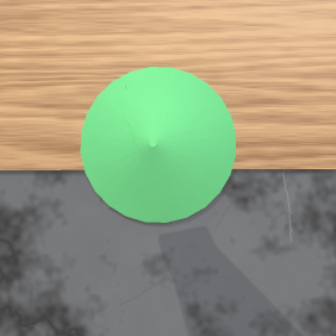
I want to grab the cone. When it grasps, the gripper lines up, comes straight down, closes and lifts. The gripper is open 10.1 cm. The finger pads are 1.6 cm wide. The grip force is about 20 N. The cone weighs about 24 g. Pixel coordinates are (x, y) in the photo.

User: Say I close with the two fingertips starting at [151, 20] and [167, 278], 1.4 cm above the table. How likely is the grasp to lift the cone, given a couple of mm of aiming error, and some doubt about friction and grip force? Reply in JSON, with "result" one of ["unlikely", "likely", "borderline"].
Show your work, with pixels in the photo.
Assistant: Way in: clear.
The fingers overlap it by 0.9 cm from their tips.
They meet a corner or a slope.
That's too steep for friction to hold.
Answer: {"result": "unlikely"}
